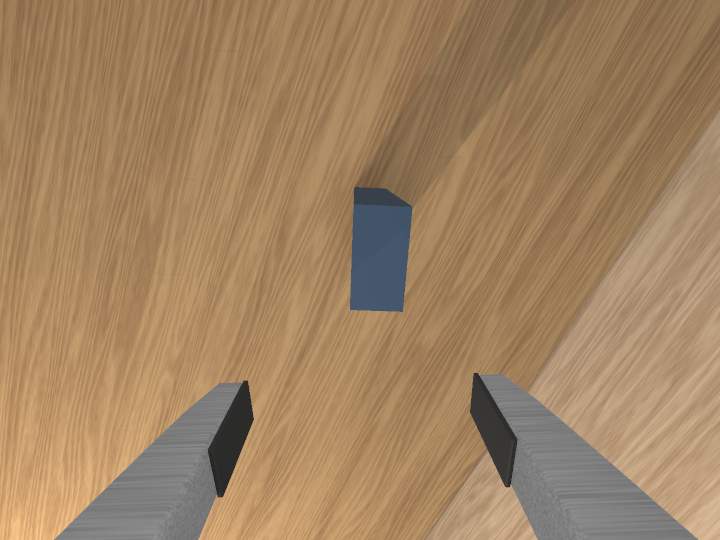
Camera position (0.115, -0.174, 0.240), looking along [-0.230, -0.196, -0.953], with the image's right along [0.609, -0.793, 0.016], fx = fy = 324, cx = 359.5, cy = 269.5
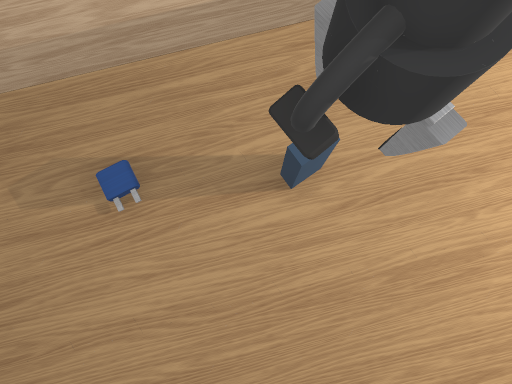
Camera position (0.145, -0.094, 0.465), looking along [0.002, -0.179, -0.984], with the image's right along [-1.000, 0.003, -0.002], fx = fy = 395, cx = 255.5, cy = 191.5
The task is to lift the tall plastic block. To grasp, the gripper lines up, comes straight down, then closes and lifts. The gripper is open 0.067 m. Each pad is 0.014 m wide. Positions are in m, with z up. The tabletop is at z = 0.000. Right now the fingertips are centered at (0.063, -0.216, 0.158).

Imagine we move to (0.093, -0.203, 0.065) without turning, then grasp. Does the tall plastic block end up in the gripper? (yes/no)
yes

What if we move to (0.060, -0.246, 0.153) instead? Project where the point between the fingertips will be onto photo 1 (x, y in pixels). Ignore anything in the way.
(424, 436)

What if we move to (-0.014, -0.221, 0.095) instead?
(280, 418)
